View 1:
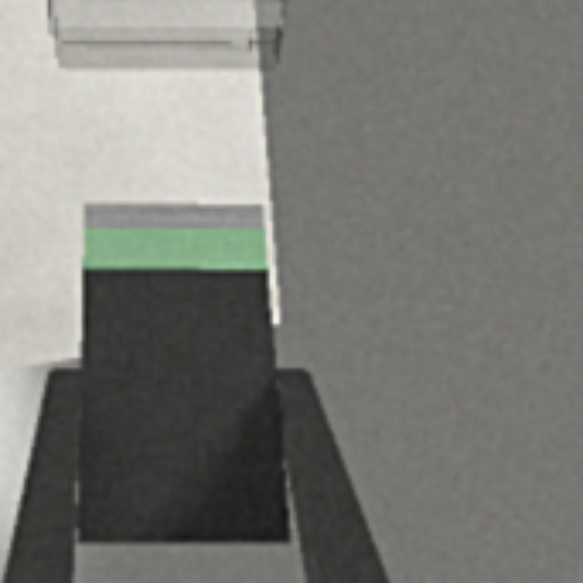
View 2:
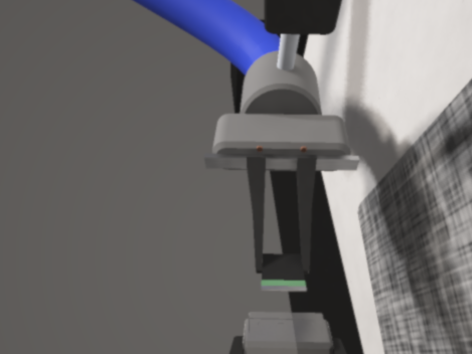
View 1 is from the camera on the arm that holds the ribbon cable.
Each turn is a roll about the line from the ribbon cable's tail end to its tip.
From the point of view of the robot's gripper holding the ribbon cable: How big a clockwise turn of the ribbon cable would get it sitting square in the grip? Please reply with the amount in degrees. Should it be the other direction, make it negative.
0.0
